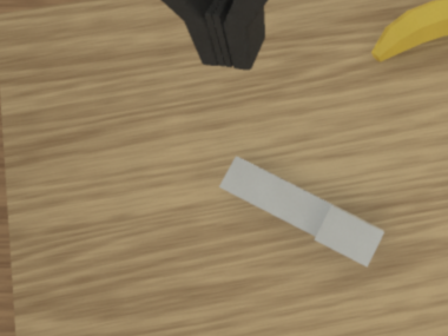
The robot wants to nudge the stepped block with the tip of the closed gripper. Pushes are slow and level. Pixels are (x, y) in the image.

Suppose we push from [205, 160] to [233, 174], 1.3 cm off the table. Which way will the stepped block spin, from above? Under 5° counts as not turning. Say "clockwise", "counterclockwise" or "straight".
straight
